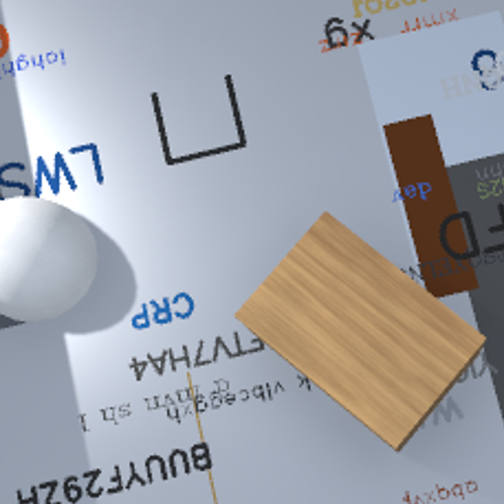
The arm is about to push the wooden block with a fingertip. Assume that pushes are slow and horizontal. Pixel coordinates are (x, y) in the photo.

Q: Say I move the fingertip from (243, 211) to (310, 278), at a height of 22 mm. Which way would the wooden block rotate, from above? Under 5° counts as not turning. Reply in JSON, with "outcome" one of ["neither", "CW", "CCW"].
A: {"outcome": "neither"}
